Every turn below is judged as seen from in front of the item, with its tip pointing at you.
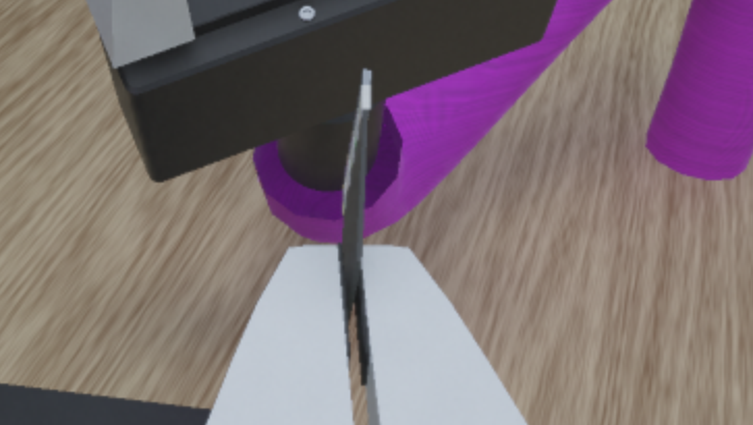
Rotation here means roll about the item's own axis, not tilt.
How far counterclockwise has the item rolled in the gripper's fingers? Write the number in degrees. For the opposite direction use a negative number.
5
